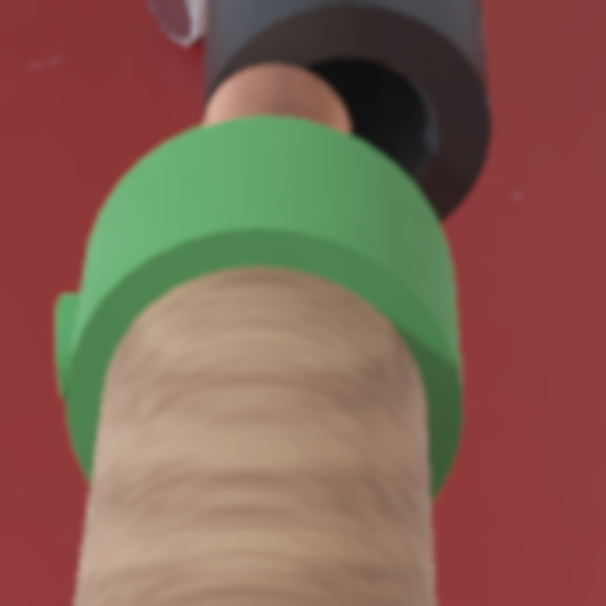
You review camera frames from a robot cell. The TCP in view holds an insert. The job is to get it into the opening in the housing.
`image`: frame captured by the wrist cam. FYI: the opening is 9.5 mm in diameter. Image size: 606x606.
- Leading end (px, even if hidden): [276, 137]
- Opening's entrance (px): [347, 138]
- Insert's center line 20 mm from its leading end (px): [268, 330]
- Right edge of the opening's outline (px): [430, 136]
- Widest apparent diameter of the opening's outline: 166 px
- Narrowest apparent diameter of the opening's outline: 143 px
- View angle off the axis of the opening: 39°
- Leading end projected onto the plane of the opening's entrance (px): [276, 124]
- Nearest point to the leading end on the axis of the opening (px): [347, 151]

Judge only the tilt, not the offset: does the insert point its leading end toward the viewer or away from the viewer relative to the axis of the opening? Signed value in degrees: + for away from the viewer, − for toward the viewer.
13

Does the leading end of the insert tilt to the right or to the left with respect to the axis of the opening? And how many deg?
1° right

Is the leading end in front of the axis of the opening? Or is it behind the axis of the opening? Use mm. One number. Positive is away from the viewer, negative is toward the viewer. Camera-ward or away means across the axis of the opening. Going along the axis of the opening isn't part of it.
-1

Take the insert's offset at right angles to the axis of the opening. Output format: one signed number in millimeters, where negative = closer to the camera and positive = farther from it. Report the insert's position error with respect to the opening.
-1
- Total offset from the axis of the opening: 4 mm
